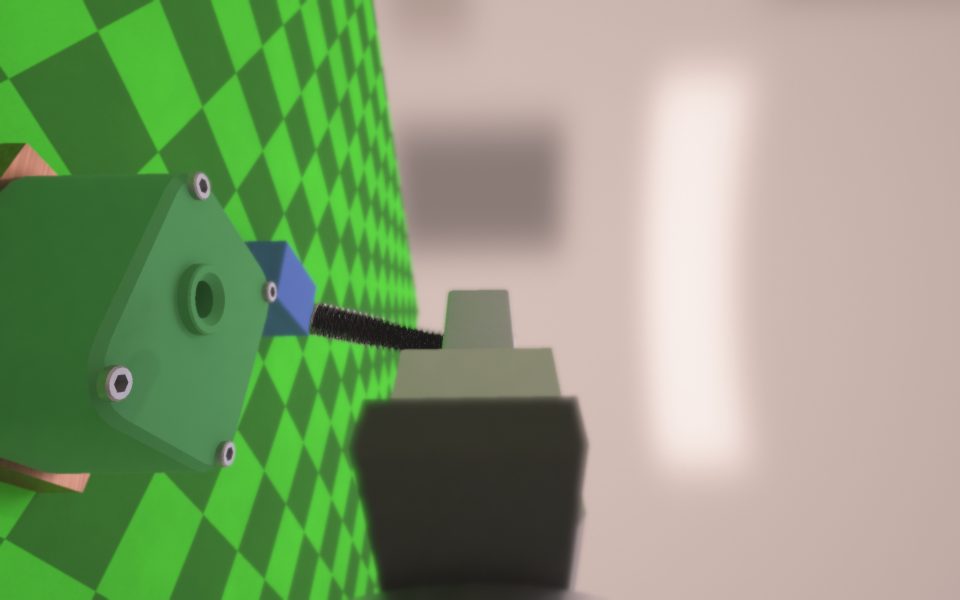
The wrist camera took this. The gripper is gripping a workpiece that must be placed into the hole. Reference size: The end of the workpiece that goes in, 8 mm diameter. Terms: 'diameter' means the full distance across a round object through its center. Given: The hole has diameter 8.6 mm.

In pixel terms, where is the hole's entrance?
(210, 299)
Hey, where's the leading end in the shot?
(313, 318)
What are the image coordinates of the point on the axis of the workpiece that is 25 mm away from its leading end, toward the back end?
(423, 343)
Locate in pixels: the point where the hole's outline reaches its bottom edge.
(211, 318)
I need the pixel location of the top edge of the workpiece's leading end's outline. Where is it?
(318, 301)
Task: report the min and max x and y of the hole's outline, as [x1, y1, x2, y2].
[200, 280, 220, 318]
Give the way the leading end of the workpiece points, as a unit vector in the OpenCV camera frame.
[-0.97, -0.24, -0.11]
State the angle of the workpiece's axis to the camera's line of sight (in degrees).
79.0°
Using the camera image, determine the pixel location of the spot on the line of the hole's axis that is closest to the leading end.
(315, 297)
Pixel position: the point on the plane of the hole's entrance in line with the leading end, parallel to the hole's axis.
(208, 319)
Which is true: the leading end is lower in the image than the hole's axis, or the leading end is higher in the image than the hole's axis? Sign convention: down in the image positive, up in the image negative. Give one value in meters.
0.0046
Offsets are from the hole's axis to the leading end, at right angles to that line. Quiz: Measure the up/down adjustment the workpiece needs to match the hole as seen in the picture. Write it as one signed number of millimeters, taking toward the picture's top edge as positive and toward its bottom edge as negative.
+4.6 mm
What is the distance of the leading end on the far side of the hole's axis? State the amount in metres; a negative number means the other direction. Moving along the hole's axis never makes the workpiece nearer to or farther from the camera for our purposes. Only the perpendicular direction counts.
-0.0011
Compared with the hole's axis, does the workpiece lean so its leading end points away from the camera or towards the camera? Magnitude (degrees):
Towards, 7.4°
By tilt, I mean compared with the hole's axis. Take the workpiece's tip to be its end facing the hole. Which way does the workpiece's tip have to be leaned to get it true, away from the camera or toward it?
Away
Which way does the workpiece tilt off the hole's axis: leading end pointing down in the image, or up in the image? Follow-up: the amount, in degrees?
Up, 14.4°
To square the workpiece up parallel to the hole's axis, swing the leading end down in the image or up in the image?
Down
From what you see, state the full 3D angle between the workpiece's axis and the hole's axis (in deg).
16.2°
